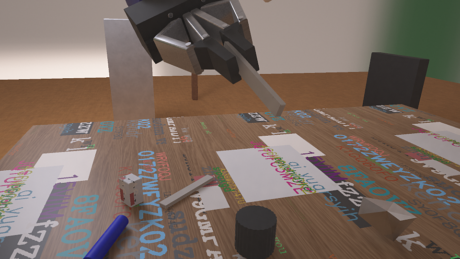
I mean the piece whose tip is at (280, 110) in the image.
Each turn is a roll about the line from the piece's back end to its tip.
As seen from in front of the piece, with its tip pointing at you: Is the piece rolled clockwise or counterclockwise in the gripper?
clockwise
